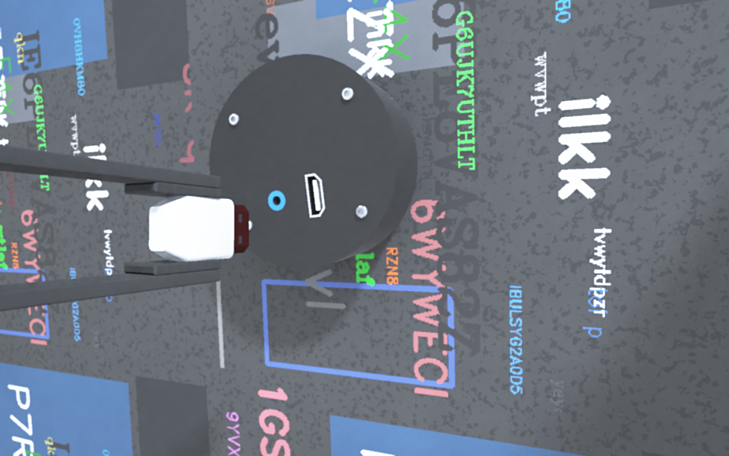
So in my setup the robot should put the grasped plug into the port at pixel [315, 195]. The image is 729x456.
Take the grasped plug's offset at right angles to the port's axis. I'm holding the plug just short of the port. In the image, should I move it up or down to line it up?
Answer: up
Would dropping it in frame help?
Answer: No
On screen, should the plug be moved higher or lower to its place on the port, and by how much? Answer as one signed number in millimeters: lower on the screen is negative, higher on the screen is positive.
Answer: +9.5 mm
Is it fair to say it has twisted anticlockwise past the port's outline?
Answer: No
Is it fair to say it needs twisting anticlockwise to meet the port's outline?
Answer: Yes
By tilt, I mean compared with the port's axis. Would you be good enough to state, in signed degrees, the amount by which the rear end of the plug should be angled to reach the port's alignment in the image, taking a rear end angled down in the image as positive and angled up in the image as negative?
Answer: +4.4°
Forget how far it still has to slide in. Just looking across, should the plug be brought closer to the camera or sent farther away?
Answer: closer
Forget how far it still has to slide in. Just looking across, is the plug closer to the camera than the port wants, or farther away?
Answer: farther away
